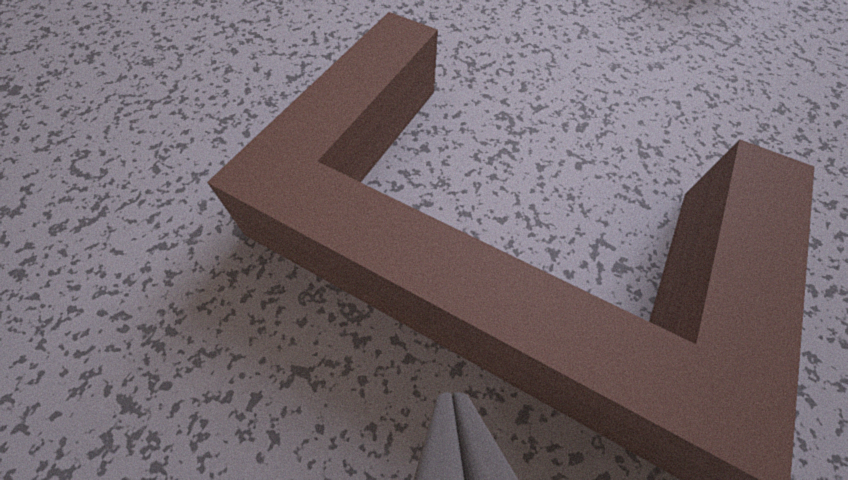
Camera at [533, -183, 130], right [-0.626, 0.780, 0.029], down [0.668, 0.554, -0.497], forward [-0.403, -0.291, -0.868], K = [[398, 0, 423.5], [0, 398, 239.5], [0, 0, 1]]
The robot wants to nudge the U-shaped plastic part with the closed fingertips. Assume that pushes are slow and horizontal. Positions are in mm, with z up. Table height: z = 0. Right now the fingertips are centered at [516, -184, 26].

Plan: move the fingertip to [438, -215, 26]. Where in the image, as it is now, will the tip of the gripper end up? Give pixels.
[514, 156]

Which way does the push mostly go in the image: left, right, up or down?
up

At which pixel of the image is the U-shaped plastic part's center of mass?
[495, 233]

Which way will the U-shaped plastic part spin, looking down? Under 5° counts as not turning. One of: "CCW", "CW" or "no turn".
no turn
